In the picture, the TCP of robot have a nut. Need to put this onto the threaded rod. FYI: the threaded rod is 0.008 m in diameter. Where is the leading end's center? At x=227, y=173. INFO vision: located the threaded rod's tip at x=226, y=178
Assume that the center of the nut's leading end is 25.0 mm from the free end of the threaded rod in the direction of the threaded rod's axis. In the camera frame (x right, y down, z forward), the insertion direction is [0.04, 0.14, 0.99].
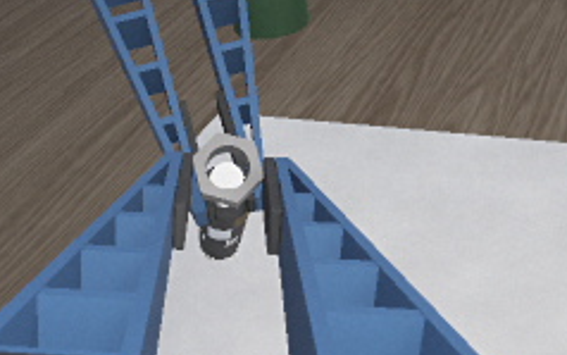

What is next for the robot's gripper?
Move the nut 1 mm right and 4 mm up in the image. Then guide it straight on.
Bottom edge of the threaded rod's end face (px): x=226, y=194
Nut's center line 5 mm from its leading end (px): x=227, y=168
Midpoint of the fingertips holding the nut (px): x=227, y=174
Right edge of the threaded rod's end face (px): x=243, y=178
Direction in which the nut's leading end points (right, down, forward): [0.04, 0.14, 0.99]
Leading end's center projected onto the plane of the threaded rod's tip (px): x=224, y=195
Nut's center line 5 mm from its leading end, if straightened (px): x=227, y=168
